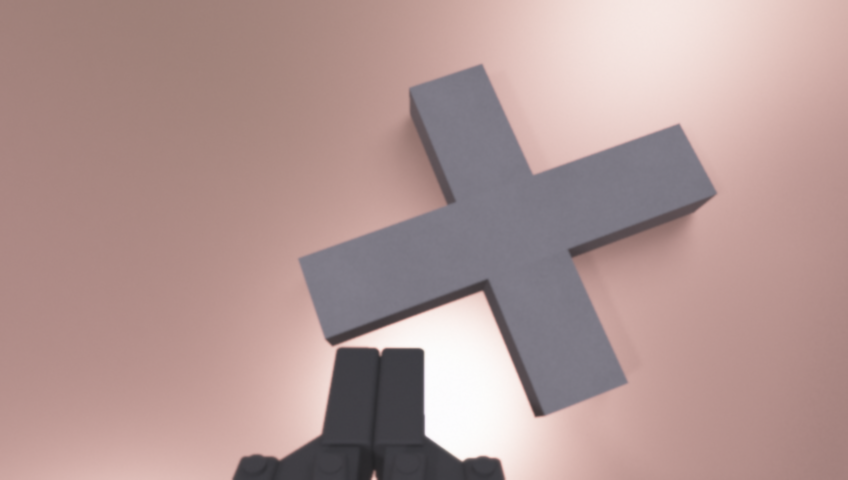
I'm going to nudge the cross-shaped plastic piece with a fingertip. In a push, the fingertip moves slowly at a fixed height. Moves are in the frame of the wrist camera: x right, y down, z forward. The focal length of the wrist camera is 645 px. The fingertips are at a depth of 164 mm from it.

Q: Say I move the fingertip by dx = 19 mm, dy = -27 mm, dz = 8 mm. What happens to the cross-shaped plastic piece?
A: It slides, and turns clockwise by about 10° (seen from above).

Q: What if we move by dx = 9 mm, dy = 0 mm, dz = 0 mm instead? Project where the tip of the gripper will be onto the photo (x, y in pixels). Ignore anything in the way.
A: [417, 365]

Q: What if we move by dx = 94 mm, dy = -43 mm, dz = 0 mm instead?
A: [753, 197]

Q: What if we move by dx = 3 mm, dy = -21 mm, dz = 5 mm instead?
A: [395, 281]

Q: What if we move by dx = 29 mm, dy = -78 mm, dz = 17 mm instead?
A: [490, 74]
